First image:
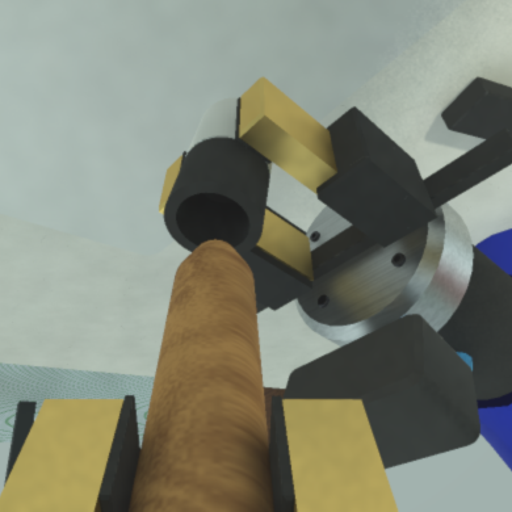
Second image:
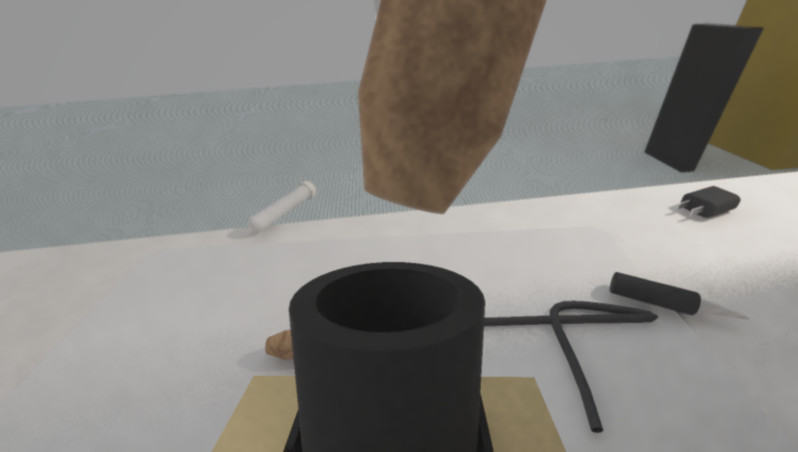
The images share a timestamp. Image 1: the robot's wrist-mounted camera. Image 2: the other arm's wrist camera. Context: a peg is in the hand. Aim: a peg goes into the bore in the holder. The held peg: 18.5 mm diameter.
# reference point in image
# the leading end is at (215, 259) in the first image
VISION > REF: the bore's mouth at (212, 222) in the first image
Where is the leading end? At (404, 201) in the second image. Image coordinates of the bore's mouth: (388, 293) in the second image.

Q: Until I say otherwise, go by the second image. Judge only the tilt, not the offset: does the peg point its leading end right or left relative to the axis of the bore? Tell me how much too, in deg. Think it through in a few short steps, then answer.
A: Leading end at (404, 201)
20 mm back along its center line: (450, 43)
If it were straight, that would be at (403, 32)
The difference has a component of 47.9 px right
At about 8.34 px/mm, that's 47.9 / 8.34 = 5.7 mm
Its tail end leans asin(5.7 / 20) = 17° that way, so its leading end points left
Answer: left, 17°

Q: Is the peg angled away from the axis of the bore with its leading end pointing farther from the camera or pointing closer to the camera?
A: closer

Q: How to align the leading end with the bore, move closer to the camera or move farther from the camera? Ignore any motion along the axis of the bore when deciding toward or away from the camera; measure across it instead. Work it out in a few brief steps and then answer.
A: The second image: leading end at (404, 201), bore at (388, 293)
The first image: leading end at (215, 259), bore at (212, 222)
Let g be the gap along the axis, d the offset away from the second image's camera, and s the offset to the right in the second image
s ≈ 2.5 mm
In the second image it looks 12.0 mm out along the axis: 0.91 g + 0.42 d - 0.01 s = 12.0
In the first image it looks 3.1 mm across the axis (right is positive): -0.9 d + 0.43 s = 3.1
Solving: g = 14.3 mm, d = -2.3 mm
Answer: farther

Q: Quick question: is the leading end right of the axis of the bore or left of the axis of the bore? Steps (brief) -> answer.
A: Leading end at (404, 201), bore at (388, 293)
Gap along the axis ≈ 14.3 mm
Pushed straight in, it lands at (405, 300)
Its miss has a component of 16.9 px right
Scale that way ≈ 6.87 px/mm
Offset = 16.9 / 6.87 = 2.5 mm
Answer: right
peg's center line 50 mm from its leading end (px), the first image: (206, 424)
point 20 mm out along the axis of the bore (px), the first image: (198, 275)
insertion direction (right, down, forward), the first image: [0.16, -0.60, 0.78]
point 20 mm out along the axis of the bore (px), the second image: (385, 156)
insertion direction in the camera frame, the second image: [0.00, 0.97, 0.24]
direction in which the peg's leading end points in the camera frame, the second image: [-0.28, 0.94, 0.18]
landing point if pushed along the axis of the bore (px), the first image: (224, 222)

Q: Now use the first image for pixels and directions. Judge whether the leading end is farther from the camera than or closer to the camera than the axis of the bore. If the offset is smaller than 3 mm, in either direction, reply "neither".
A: neither

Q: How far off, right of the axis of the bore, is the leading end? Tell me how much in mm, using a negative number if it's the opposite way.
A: 3.2

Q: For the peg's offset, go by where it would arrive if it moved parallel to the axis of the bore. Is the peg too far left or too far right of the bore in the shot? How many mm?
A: Right, 3.2 mm
